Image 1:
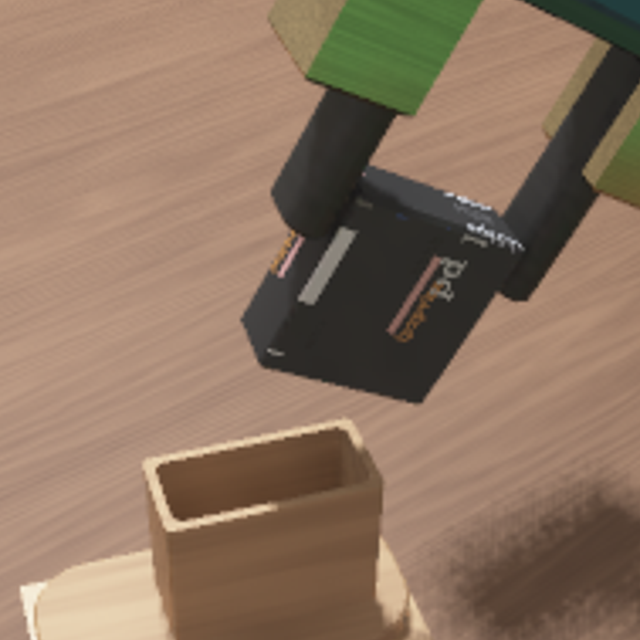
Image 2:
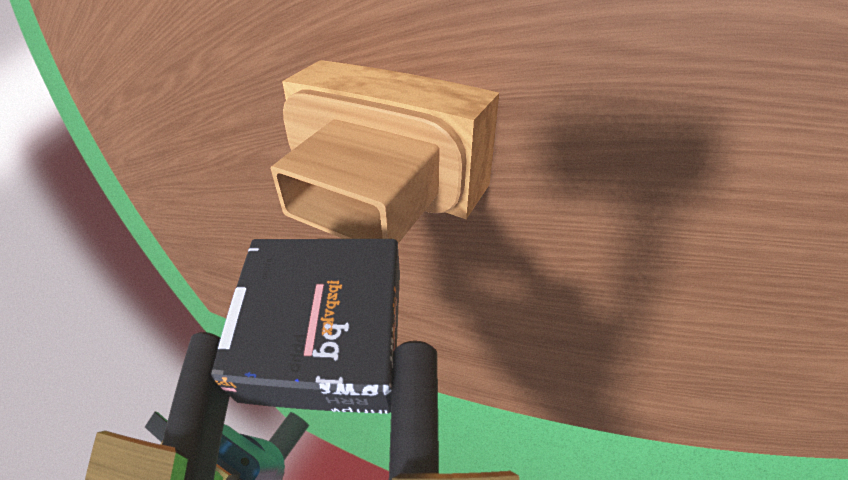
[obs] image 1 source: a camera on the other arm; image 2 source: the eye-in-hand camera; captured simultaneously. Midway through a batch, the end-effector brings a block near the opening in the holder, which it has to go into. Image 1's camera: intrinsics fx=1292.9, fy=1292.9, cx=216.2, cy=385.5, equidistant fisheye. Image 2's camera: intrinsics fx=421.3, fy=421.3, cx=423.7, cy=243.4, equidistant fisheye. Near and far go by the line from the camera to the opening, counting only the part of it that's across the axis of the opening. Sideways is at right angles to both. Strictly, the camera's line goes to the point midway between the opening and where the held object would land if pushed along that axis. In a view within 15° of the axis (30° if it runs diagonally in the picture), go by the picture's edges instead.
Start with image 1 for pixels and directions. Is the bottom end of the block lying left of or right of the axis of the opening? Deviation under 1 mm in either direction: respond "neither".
Right

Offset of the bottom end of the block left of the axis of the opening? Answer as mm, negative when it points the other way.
-11.3

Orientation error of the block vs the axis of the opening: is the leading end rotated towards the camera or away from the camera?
Towards

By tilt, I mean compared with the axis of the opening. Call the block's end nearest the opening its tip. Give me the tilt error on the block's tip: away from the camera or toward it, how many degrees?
Toward the camera, 6°

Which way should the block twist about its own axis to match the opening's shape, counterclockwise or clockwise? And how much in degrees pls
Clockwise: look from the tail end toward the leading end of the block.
1 degree counterclockwise

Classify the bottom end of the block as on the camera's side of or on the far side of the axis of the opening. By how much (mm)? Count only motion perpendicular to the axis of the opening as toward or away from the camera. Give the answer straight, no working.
8.3 mm to the far side

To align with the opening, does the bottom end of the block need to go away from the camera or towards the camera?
Towards

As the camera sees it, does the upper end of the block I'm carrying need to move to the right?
No

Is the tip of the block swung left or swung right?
It's swung left.
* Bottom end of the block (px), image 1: (330, 365)
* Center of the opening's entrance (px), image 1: (262, 472)
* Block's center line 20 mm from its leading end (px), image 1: (390, 269)
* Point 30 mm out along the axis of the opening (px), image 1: (260, 328)
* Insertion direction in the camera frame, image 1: [0.03, 0.78, 0.63]
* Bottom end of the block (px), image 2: (326, 255)
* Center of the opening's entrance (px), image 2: (327, 209)
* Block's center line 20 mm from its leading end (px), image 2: (312, 334)
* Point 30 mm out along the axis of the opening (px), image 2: (250, 287)
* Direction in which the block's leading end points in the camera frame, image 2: [0.00, -0.75, 0.67]
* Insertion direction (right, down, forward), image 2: [0.47, -0.63, 0.62]
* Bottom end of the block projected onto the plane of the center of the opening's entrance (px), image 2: (366, 211)
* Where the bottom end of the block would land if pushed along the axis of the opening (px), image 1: (328, 440)
